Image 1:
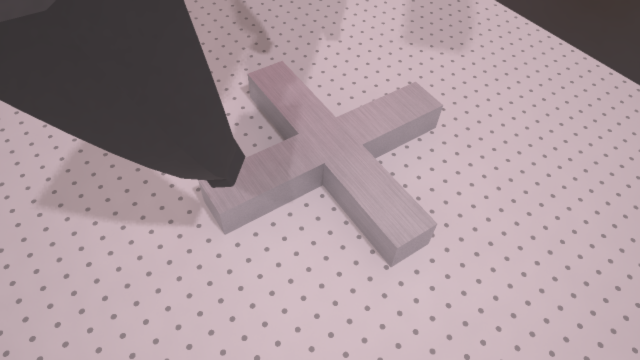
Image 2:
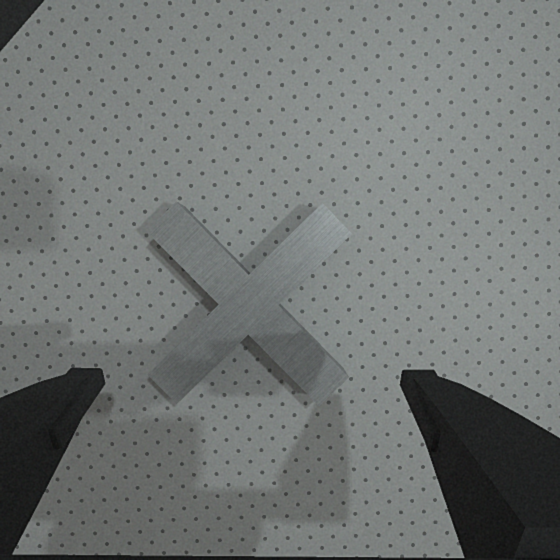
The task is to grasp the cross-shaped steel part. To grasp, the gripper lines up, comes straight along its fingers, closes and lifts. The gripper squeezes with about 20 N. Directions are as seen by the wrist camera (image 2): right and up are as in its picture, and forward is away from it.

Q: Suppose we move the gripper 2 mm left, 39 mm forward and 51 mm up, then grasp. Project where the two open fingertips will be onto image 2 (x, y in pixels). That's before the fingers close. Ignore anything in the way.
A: (141, 235) and (366, 236)

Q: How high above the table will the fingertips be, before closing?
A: 18 mm

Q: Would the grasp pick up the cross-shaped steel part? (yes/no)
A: no

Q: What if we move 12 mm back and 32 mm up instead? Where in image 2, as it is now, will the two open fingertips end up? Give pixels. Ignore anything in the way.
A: (86, 278) and (412, 279)

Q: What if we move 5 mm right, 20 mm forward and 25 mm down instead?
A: (142, 427) and (397, 429)
